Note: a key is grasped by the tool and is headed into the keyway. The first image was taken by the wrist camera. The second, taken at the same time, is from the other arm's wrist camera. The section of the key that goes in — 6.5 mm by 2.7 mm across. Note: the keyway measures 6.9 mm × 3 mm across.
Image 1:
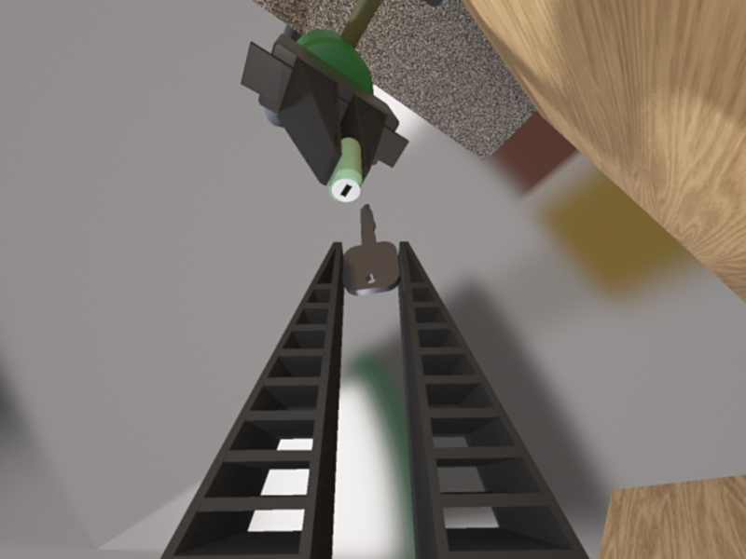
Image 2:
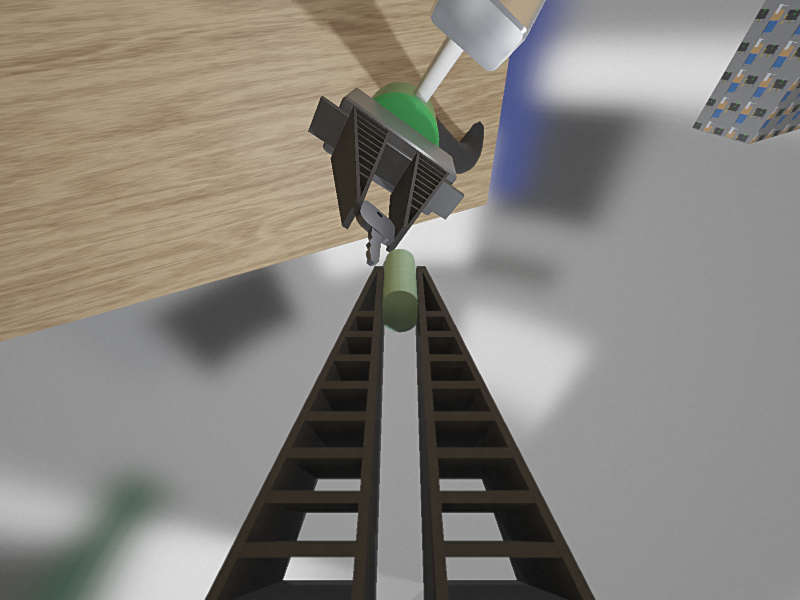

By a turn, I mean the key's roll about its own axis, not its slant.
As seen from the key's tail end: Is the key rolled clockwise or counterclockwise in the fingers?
counterclockwise
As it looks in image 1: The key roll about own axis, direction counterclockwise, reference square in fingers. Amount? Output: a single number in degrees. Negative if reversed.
11
